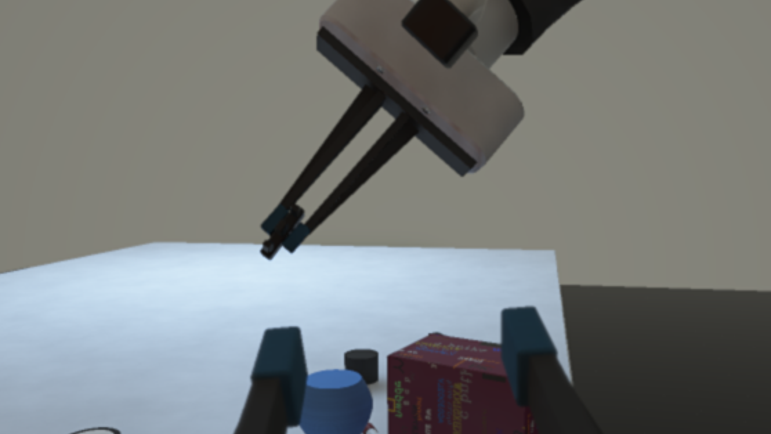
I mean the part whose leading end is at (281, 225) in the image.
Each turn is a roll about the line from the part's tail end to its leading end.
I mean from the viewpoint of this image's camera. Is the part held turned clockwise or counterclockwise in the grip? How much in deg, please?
Counterclockwise, 4°
